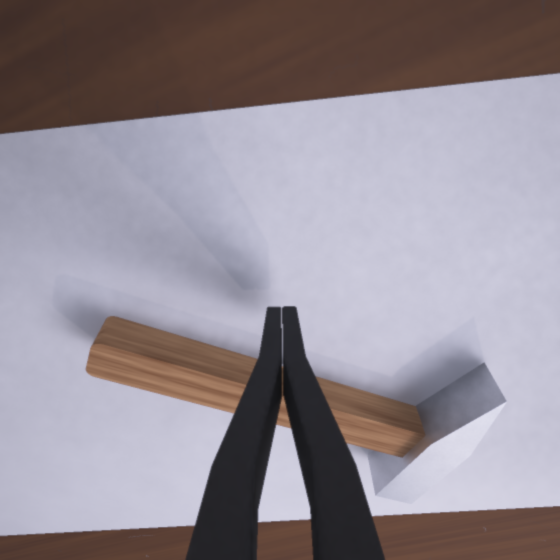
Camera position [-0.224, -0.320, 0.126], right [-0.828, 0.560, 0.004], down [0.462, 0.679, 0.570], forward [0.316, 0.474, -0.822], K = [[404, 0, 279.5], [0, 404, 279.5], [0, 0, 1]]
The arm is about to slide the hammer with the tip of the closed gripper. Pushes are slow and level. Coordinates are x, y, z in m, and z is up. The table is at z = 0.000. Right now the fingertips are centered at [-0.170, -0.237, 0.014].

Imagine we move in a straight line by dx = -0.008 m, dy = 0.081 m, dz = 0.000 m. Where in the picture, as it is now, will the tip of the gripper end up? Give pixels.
[394, 431]

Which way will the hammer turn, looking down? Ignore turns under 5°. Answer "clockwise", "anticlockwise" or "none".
anticlockwise

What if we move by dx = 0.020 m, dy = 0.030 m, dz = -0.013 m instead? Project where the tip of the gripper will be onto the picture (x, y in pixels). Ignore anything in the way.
[280, 368]

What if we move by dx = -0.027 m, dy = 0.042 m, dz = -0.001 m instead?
[396, 363]

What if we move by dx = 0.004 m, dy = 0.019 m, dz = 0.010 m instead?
[301, 381]

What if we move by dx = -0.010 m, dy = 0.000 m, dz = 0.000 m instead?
[304, 316]

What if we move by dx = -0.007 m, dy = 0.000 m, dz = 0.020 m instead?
[301, 359]
